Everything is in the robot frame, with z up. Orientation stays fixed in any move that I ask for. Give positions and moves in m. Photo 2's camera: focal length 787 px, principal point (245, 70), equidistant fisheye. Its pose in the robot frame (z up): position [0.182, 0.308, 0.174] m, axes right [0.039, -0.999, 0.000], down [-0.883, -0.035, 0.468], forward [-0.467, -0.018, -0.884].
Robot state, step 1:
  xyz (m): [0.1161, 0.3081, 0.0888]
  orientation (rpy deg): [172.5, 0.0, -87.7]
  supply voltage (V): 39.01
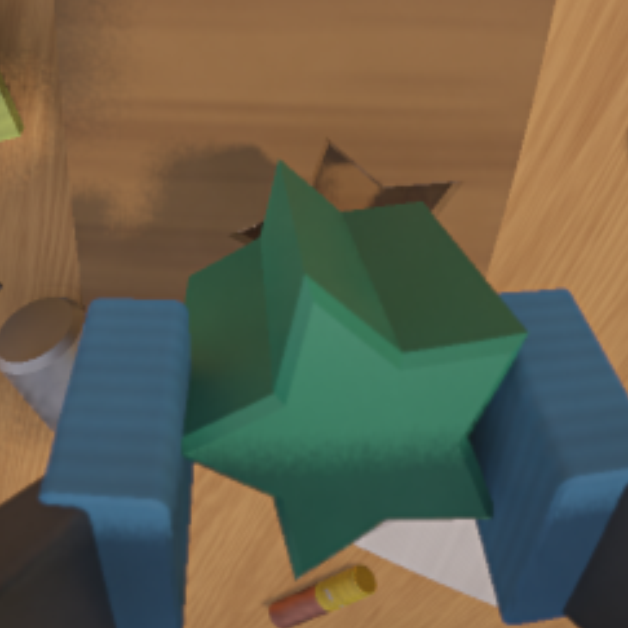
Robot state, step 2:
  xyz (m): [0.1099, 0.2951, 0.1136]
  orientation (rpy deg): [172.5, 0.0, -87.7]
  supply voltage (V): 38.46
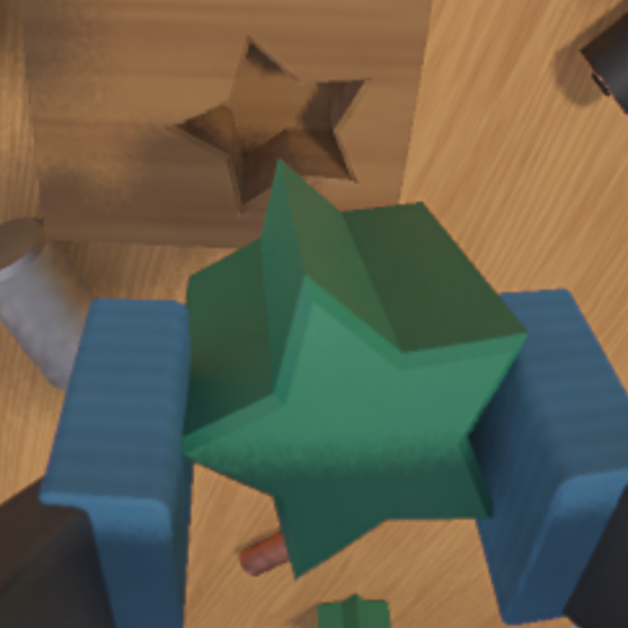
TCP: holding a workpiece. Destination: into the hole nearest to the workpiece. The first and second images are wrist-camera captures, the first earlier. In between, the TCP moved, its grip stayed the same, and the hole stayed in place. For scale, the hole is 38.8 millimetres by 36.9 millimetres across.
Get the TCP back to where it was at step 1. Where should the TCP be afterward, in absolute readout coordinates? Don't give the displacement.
[0.1161, 0.3081, 0.0888]
